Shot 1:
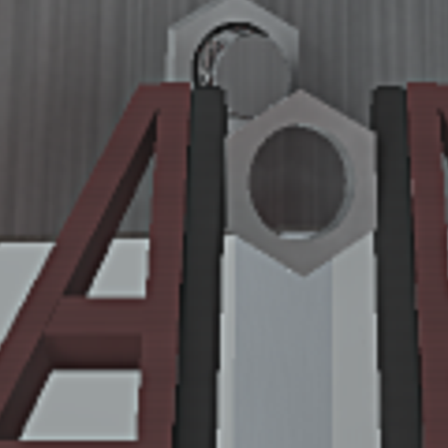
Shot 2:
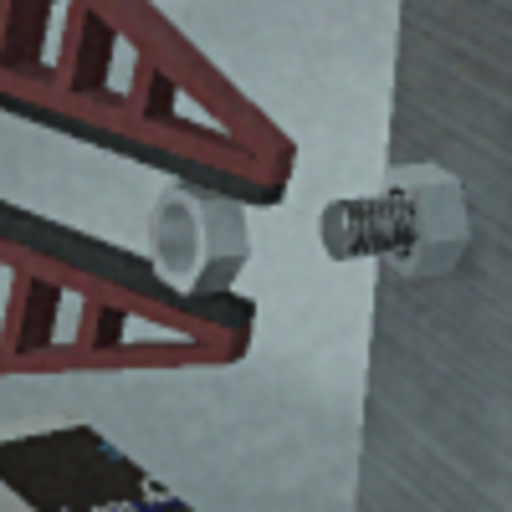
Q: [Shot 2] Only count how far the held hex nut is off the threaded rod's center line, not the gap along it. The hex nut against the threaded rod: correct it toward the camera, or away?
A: toward the camera

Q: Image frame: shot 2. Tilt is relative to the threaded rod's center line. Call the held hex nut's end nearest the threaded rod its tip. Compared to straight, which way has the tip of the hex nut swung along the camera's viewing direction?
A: Away from the camera

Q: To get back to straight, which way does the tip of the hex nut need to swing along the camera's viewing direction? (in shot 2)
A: Toward the camera

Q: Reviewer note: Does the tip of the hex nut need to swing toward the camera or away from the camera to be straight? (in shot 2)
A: The tip needs to swing 9° toward the camera.

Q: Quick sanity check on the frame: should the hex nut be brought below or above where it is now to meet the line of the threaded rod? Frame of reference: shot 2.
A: Below
